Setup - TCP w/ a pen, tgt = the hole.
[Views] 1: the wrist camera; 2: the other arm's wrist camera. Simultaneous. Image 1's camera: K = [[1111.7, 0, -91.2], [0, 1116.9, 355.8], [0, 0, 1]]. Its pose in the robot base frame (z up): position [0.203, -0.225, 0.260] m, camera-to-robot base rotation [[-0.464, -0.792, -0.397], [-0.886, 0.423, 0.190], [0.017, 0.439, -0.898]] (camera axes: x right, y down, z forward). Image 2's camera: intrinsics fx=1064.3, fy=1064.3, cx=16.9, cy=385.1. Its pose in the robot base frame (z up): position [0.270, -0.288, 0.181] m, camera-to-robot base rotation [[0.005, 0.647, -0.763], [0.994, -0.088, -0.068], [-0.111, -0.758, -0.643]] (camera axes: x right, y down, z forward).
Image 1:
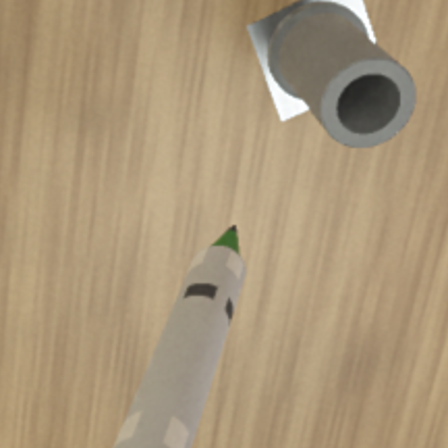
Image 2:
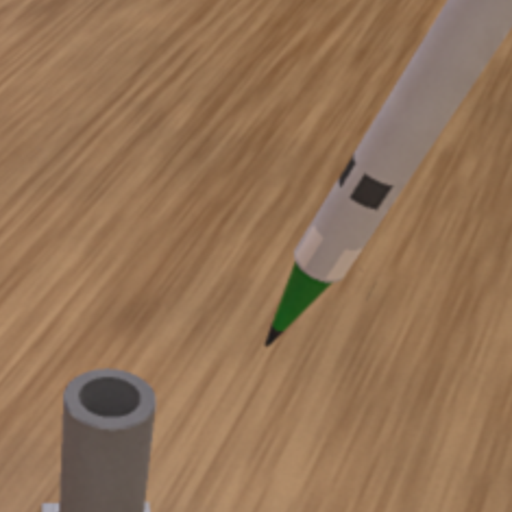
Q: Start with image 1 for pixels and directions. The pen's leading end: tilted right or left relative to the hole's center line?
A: Right
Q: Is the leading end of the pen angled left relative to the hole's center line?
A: No
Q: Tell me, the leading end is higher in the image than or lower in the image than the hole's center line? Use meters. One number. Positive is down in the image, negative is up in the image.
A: 0.0250
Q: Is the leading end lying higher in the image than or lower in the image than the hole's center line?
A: Lower
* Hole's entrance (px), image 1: [368, 104]
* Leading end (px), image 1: [233, 226]
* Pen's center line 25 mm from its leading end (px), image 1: [216, 275]
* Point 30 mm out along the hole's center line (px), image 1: [416, 154]
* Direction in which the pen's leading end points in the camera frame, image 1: [0.37, -0.46, 0.81]
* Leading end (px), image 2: [266, 345]
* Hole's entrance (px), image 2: [109, 396]
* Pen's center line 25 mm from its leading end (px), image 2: [325, 253]
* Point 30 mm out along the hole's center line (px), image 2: [119, 268]
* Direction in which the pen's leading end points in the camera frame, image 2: [-0.26, 0.65, 0.72]
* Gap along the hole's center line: 0.0037 m
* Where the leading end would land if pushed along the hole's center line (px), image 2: [263, 359]
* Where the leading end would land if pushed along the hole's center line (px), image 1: [230, 220]
